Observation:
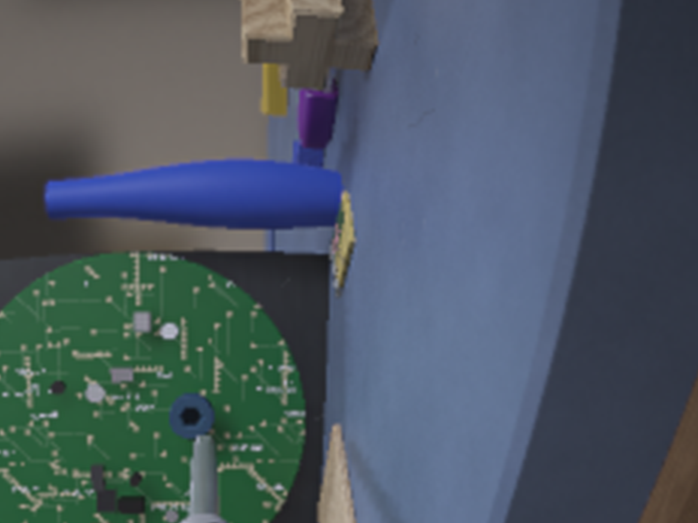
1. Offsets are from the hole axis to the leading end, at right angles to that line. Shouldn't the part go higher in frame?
Yes
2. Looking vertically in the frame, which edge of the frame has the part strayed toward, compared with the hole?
The bottom edge
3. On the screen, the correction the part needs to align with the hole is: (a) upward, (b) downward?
(a) upward
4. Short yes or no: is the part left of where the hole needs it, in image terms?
No
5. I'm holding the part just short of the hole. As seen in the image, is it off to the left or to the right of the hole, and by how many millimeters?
To the right, 5.5 mm
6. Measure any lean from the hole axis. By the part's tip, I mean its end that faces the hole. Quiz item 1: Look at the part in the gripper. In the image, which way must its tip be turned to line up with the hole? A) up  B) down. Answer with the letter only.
B
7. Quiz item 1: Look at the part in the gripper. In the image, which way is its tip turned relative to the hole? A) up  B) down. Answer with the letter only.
A
